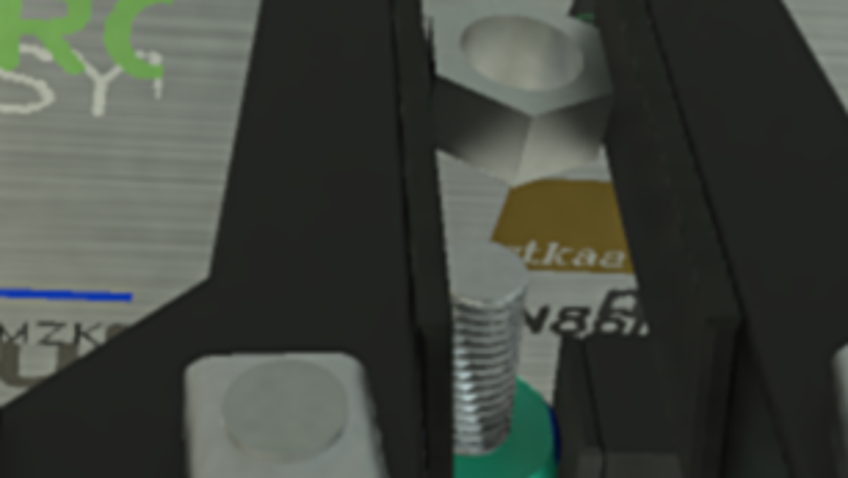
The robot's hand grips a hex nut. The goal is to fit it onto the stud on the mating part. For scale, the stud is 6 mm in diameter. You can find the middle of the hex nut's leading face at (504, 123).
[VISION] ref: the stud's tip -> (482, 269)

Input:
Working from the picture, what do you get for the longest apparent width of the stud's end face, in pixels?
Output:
93

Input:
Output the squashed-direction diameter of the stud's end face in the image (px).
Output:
62

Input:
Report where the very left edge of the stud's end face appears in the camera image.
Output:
(436, 263)

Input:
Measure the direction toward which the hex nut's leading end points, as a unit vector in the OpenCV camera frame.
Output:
[-0.11, 0.83, 0.54]

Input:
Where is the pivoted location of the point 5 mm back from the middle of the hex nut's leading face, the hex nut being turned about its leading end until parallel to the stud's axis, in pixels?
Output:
(511, 50)

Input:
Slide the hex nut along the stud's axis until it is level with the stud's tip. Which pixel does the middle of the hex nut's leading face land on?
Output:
(484, 322)

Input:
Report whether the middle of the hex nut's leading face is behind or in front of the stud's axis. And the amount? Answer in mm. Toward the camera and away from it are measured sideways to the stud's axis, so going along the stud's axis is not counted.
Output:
4.7 mm in front

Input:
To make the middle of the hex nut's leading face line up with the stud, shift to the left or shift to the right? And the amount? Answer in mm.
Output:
0.4 mm left
